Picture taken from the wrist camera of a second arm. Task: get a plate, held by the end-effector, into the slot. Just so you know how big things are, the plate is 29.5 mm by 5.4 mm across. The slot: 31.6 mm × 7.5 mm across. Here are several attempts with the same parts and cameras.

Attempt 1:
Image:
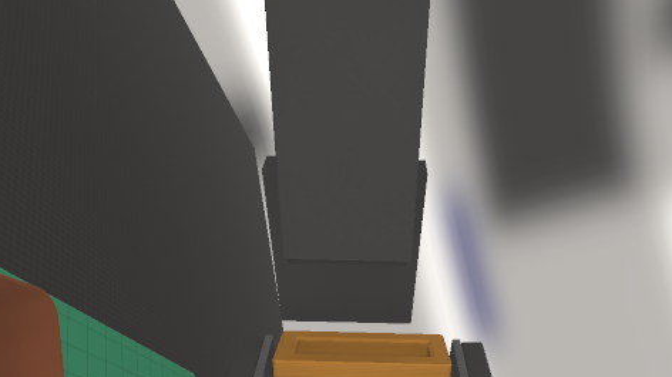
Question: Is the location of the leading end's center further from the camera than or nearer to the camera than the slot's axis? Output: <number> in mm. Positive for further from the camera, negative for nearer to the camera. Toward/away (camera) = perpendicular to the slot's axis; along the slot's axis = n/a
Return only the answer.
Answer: 2

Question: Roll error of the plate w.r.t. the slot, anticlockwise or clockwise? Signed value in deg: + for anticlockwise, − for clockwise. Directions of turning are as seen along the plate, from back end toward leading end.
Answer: 0.0

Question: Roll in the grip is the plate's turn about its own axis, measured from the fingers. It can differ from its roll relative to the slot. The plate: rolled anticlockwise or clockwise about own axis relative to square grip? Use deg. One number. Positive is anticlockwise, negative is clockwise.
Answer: 0.0

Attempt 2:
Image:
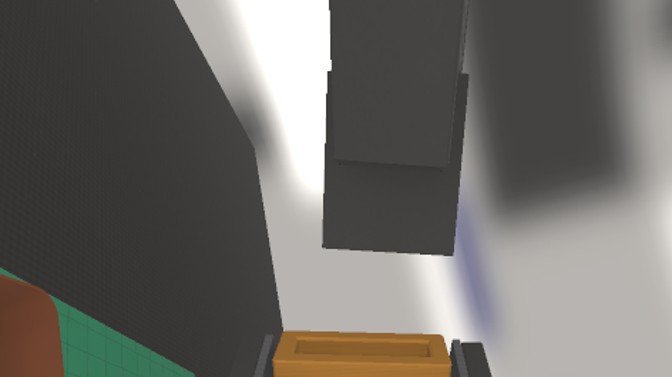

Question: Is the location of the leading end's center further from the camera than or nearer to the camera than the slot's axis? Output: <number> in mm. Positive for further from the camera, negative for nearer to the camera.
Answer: 6

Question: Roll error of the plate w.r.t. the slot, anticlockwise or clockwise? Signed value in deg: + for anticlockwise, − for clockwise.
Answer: -7.5

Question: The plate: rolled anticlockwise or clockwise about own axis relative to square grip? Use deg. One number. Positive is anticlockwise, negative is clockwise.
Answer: 4.8

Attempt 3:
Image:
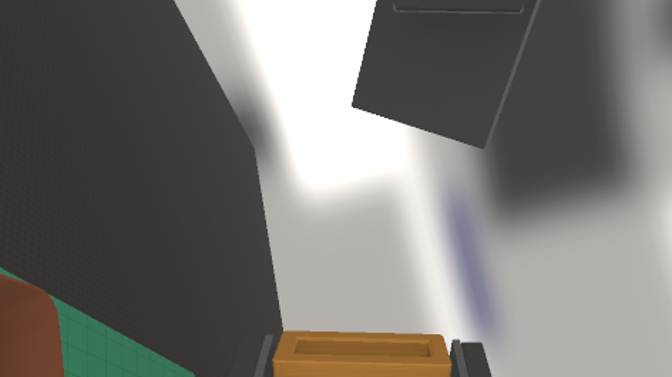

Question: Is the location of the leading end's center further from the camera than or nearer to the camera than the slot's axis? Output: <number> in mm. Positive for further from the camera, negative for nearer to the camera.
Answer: 8

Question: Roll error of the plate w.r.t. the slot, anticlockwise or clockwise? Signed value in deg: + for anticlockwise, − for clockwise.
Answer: -20.9

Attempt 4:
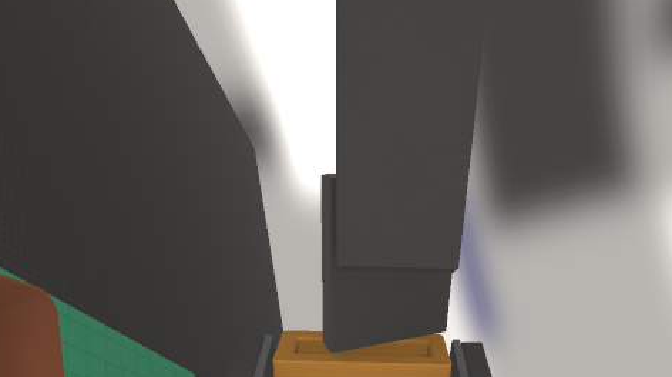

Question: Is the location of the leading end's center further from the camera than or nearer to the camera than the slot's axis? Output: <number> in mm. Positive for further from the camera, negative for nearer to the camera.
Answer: 0

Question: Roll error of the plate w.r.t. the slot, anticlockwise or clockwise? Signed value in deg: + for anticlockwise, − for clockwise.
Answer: 24.9

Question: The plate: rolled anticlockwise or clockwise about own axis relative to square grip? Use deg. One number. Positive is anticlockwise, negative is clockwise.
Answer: 24.9

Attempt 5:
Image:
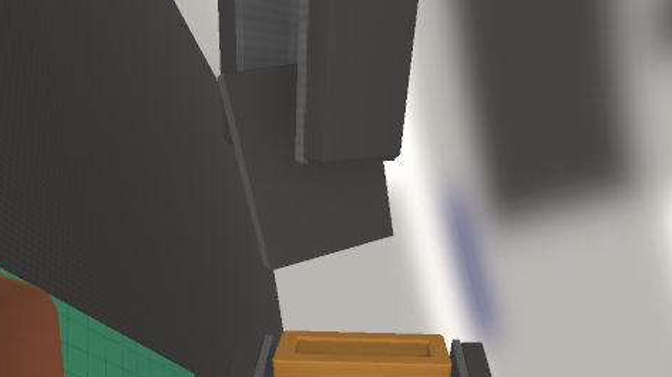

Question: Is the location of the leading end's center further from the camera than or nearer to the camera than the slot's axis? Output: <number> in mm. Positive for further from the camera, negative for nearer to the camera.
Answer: 3

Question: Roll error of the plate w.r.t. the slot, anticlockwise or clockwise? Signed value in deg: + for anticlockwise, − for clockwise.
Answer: 27.5

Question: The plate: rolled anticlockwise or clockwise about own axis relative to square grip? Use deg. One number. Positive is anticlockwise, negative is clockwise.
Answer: -22.5

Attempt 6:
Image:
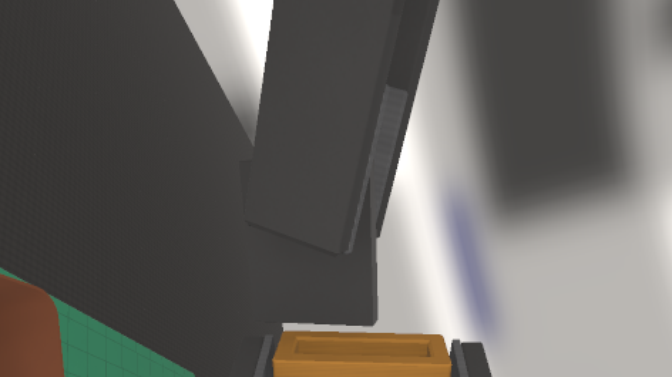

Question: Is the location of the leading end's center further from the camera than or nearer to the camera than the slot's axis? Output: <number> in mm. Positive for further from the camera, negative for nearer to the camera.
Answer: 5

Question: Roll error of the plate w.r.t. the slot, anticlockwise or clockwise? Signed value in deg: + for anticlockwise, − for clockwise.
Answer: -12.7

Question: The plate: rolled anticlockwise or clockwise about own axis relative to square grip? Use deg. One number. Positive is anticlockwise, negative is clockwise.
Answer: 10.0

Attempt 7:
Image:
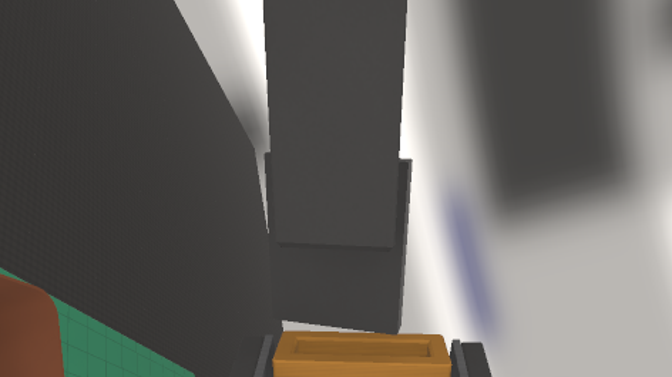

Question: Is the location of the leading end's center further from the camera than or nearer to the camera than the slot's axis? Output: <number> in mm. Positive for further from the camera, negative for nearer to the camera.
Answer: 1

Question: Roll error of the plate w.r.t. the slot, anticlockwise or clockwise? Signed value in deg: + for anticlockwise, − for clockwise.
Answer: -12.7

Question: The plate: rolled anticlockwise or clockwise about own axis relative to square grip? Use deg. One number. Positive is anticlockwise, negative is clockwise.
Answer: -9.1

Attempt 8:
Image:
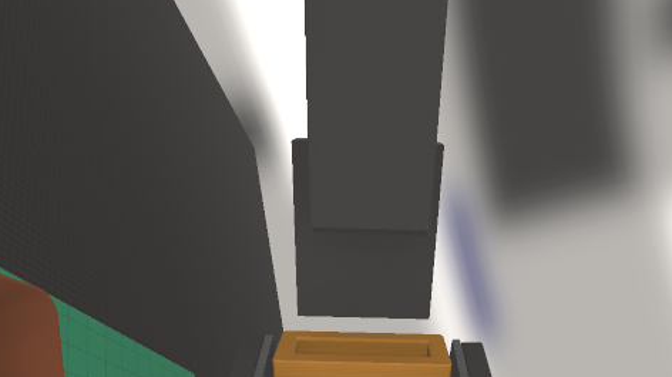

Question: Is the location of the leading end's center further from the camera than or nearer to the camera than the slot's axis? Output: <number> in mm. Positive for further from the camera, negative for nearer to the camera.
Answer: 0

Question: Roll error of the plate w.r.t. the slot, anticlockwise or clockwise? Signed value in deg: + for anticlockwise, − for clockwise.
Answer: 0.0

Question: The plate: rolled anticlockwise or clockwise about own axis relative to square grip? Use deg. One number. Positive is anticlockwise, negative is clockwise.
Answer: 0.0
